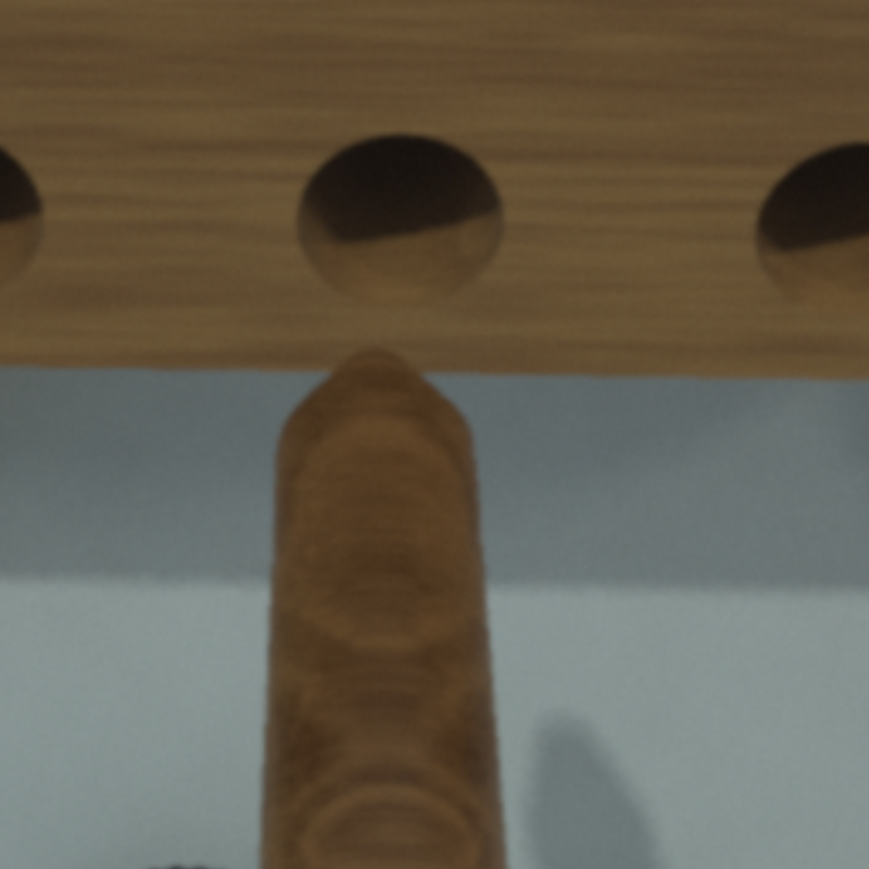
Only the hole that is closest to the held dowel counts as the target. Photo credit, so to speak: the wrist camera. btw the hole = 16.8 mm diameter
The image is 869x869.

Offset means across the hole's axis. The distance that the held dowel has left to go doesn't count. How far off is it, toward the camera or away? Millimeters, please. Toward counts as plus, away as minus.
+3.4 mm
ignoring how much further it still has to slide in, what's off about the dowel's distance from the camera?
it's too close
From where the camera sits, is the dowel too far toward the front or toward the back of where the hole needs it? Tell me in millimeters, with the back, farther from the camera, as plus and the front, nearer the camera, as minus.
-3.4 mm
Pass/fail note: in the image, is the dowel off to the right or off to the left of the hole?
Off to the left
